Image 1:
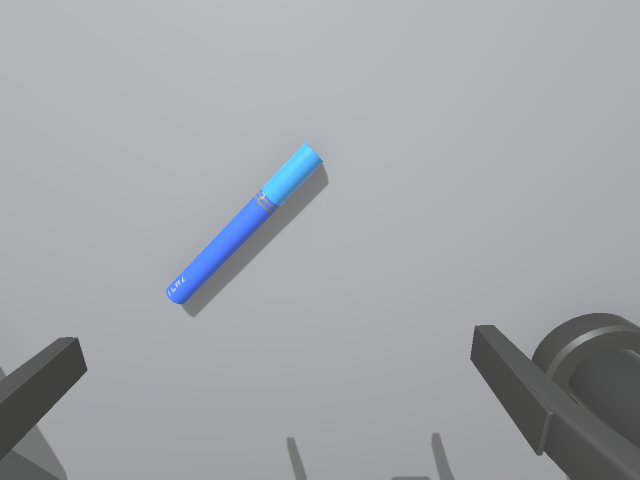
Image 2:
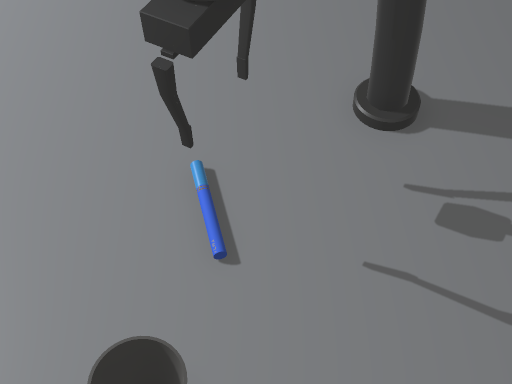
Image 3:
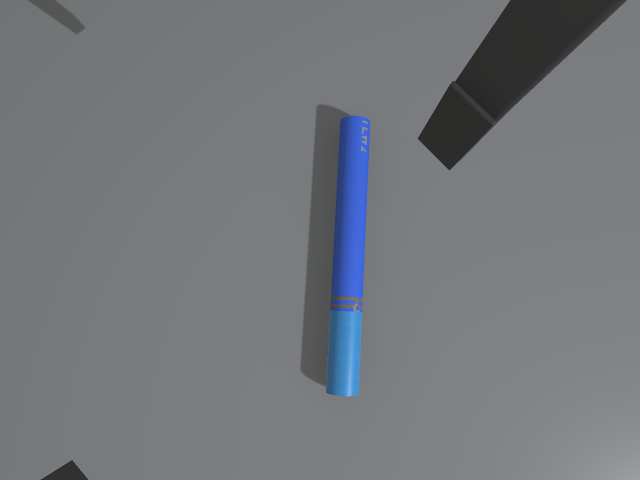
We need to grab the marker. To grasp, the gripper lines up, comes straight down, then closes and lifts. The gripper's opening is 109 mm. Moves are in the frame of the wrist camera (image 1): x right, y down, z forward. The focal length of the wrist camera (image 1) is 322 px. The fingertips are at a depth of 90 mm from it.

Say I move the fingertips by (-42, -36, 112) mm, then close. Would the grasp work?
No.

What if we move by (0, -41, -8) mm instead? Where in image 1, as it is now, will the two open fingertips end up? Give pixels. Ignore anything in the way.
(60, 204) and (486, 193)

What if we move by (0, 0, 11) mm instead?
(109, 341) and (455, 331)
